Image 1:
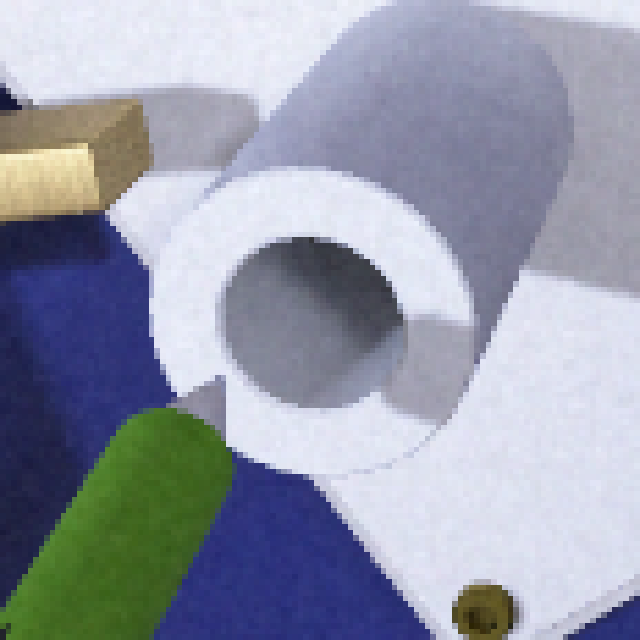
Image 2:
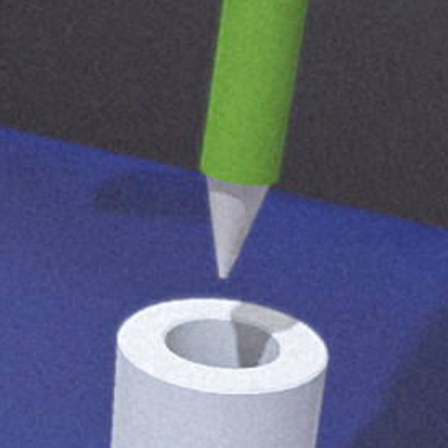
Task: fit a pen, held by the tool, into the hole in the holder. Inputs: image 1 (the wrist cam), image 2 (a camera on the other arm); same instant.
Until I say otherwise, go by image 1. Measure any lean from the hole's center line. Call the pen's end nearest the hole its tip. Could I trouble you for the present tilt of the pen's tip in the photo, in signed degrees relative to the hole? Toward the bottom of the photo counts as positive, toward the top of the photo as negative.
-2.7°
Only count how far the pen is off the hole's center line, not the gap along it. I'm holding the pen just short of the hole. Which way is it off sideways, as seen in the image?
Left.
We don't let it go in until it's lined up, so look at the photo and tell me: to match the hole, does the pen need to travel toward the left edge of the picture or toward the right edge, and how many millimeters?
Toward the right edge, 4.5 mm
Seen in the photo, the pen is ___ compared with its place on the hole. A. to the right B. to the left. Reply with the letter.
B
